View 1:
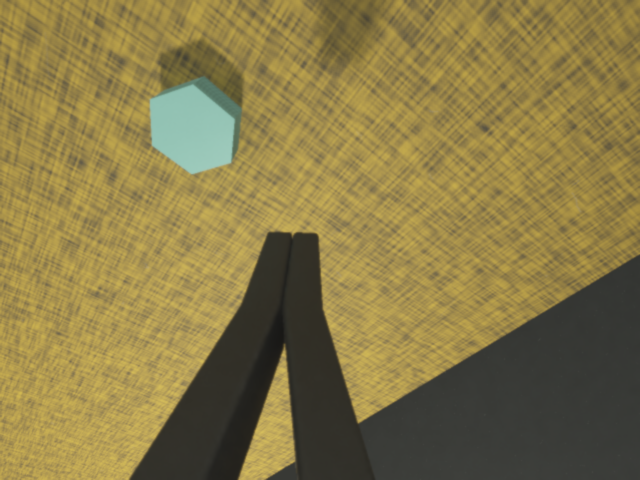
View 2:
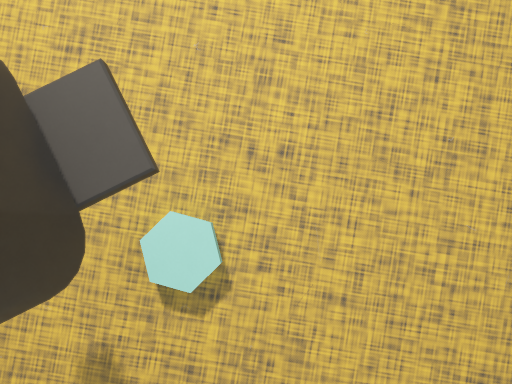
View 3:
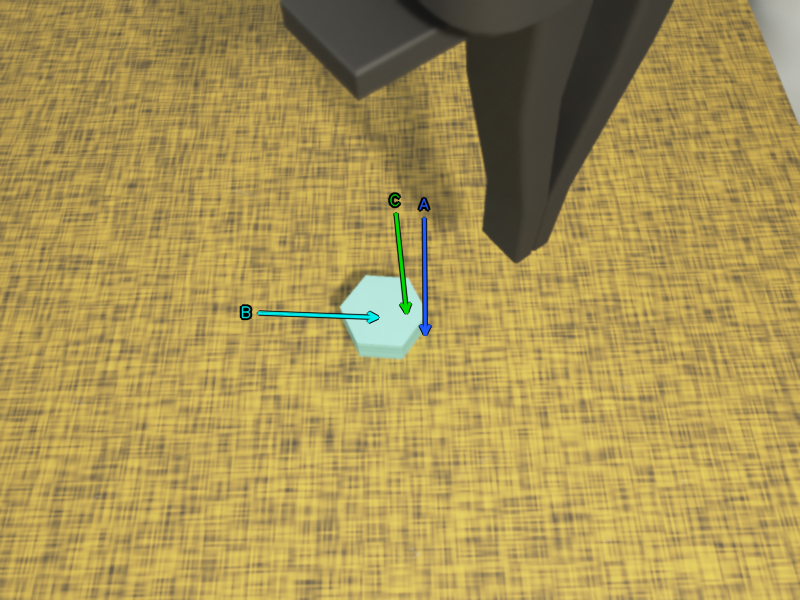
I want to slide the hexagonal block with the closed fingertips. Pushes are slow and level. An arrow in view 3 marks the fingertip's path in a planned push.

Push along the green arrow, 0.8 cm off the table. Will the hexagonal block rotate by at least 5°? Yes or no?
Yes
